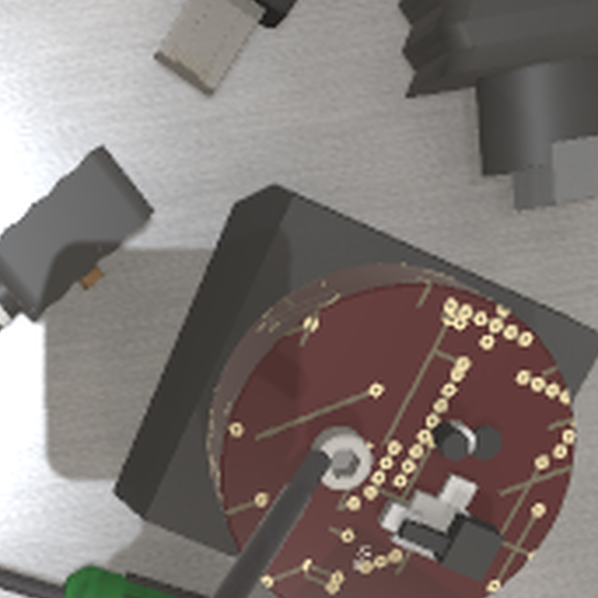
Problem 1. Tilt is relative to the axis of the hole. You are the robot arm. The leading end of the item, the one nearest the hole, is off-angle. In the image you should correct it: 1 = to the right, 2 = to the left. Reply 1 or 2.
2

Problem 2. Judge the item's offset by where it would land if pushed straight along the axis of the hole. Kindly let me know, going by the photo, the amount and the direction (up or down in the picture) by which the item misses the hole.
Up, 1.8 mm

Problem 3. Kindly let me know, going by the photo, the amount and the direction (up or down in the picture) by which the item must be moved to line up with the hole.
Down, 1.8 mm

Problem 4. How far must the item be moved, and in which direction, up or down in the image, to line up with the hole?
1.8 mm down

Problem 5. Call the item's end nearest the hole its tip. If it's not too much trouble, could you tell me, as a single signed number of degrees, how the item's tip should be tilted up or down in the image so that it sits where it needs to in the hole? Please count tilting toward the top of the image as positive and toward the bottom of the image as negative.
-13°

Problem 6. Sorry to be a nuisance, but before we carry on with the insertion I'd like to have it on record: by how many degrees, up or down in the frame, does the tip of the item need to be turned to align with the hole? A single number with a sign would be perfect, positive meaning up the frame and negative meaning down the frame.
-13°

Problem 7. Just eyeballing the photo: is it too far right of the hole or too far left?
It's too far left.
